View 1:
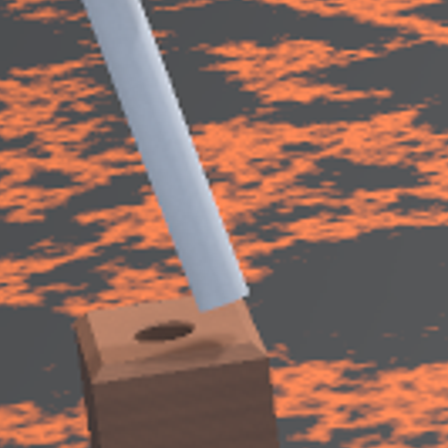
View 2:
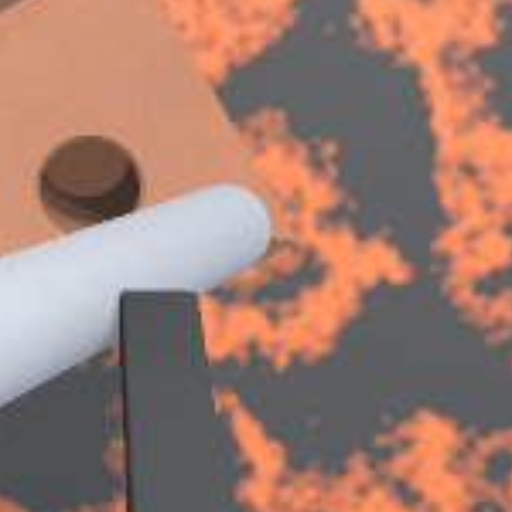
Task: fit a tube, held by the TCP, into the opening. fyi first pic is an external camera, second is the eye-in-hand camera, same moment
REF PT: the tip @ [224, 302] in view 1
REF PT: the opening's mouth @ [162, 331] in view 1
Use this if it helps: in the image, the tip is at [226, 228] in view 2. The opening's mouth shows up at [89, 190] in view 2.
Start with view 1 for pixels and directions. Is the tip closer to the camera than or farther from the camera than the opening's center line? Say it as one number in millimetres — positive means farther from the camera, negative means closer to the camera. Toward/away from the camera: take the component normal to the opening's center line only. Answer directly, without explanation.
-6

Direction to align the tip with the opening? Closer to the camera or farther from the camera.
Farther

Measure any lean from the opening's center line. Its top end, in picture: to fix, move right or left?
right

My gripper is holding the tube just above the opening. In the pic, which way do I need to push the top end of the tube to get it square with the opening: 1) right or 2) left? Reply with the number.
1

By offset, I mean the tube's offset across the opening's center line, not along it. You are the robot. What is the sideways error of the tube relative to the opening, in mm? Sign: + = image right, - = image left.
+9 mm

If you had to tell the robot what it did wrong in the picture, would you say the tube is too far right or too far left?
I'd say it's too far right.

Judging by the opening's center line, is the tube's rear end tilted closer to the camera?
No
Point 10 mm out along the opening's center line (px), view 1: [153, 259]
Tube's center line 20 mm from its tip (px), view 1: [170, 159]
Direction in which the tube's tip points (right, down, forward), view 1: [0.34, 0.93, 0.11]
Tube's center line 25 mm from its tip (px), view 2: [145, 264]
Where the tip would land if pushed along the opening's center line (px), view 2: [220, 217]
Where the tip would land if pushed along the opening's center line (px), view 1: [228, 337]

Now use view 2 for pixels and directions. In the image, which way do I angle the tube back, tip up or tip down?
Tip up

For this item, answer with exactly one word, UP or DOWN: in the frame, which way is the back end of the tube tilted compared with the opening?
UP
